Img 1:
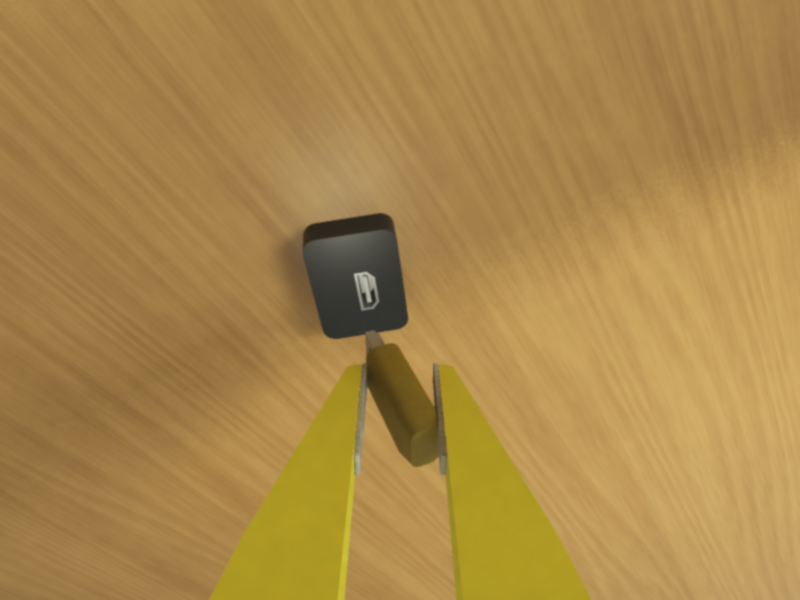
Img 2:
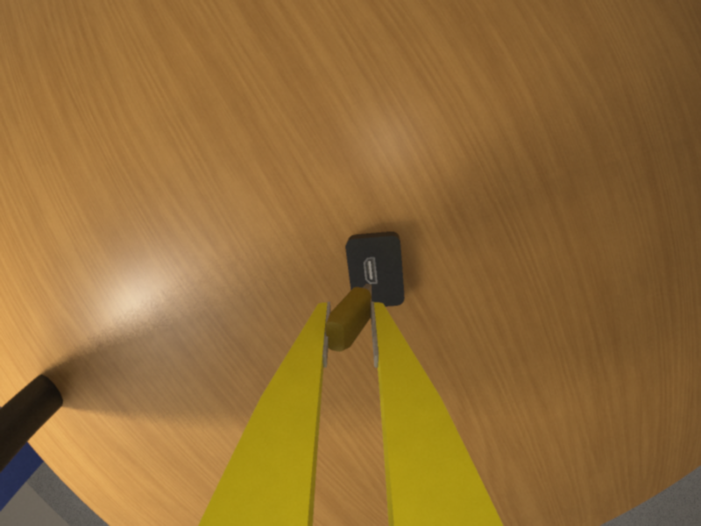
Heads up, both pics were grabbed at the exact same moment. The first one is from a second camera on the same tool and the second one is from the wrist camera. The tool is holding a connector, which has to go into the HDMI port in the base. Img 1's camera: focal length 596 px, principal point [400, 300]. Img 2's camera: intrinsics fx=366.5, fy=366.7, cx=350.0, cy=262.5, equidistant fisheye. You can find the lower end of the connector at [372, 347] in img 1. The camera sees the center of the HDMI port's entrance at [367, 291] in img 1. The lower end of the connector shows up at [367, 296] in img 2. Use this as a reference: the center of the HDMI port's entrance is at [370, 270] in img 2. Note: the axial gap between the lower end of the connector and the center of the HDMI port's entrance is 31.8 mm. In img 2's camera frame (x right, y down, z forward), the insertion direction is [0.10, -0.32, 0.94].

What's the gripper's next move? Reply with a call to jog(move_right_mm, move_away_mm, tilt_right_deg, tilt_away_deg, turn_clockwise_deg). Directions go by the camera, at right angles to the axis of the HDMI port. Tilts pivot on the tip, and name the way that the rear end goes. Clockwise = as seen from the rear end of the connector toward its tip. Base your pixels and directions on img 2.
jog(-0.5, -2.0, 15, -3, -7)
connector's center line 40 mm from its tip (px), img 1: [424, 444]
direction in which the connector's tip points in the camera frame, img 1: [-0.36, -0.55, 0.75]
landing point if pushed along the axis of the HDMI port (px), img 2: [370, 274]
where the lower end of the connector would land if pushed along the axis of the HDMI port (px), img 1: [366, 286]
